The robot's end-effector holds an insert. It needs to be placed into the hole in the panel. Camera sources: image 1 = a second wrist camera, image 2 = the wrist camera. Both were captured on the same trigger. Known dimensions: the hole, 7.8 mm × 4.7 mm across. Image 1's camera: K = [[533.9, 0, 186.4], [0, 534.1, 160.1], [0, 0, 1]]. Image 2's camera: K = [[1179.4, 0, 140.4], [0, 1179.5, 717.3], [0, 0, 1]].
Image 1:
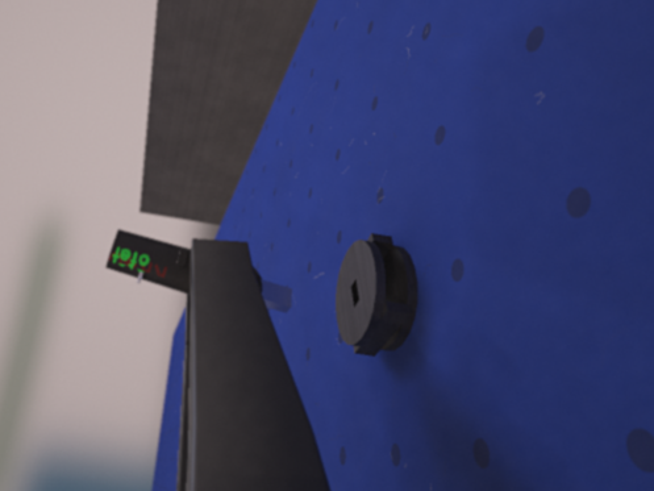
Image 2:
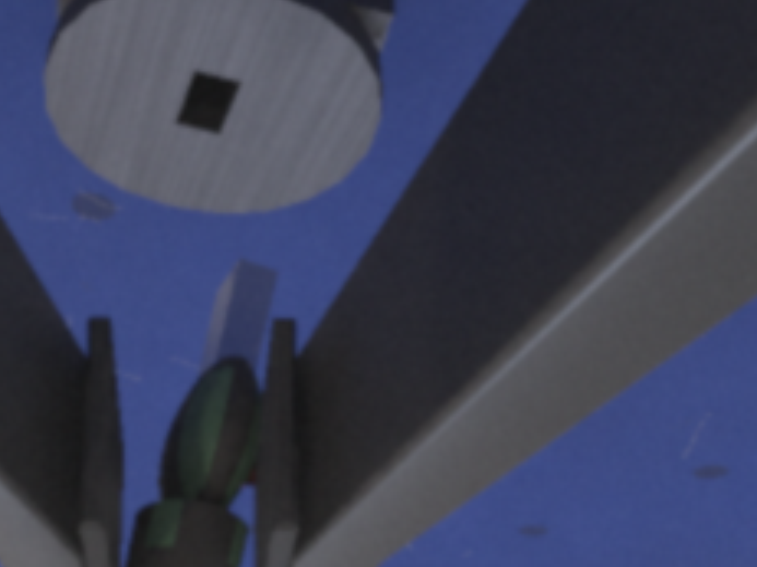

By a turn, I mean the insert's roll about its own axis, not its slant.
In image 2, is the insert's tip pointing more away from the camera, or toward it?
Away
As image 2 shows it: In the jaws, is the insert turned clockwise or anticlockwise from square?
Clockwise
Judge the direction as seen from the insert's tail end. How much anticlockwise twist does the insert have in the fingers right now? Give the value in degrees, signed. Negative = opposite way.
-15
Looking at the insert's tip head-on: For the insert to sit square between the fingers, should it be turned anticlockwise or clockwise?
Clockwise
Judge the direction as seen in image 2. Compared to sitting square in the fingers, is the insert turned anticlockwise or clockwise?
Clockwise
